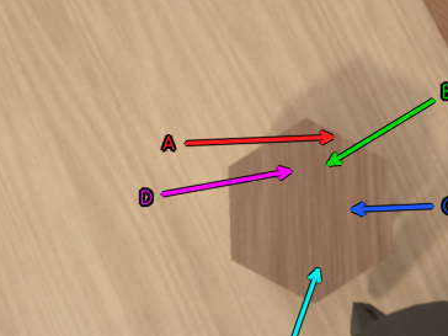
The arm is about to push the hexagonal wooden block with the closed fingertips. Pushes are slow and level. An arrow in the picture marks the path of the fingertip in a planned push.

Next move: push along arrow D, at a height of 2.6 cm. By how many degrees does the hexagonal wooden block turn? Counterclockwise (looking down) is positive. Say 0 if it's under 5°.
-24

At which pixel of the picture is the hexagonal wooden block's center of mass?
[308, 209]

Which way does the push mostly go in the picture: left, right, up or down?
right

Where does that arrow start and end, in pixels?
From [163, 194] to [289, 171]
